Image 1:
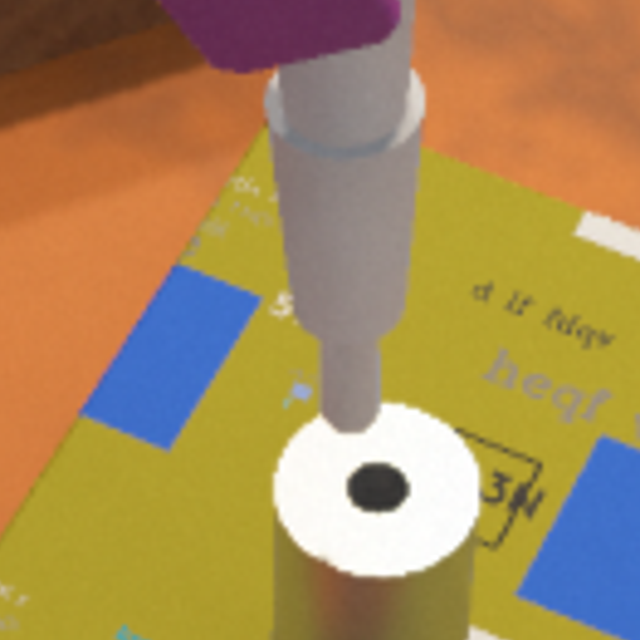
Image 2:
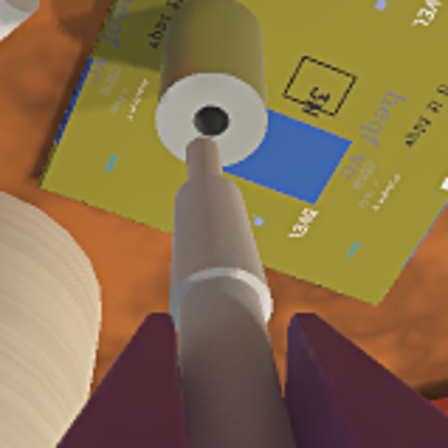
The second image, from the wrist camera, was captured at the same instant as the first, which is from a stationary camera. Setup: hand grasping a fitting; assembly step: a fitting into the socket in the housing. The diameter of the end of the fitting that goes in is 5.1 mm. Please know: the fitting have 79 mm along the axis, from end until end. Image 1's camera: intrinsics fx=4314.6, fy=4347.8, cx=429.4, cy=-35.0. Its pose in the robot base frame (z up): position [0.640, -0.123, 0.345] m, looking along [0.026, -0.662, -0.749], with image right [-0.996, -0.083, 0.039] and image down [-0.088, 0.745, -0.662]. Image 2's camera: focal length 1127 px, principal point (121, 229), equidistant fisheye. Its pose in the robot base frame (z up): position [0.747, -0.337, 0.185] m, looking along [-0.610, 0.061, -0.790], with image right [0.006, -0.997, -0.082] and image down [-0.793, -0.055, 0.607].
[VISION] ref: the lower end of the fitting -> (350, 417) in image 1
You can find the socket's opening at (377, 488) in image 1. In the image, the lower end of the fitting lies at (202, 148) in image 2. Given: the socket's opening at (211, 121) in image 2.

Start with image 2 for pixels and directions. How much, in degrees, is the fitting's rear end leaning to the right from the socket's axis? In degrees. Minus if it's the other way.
5
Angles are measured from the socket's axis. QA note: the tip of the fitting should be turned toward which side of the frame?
Right
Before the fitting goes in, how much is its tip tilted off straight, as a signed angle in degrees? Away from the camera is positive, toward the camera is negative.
+3°
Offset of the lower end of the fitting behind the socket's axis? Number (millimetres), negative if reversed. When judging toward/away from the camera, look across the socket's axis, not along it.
-2.6
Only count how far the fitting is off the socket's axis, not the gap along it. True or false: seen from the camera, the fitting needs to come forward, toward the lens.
False
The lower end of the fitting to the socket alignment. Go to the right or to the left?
Right
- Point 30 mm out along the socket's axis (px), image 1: (388, 279)
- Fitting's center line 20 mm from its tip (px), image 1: (347, 258)
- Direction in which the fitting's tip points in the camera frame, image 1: [0.00, 0.72, 0.69]
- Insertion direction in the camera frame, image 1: [-0.04, 0.66, 0.75]
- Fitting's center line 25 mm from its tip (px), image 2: (213, 245)
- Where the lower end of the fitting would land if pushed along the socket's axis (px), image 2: (203, 107)
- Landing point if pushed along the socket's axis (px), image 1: (347, 498)
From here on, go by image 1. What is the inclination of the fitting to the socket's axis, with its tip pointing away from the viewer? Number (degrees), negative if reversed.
-5
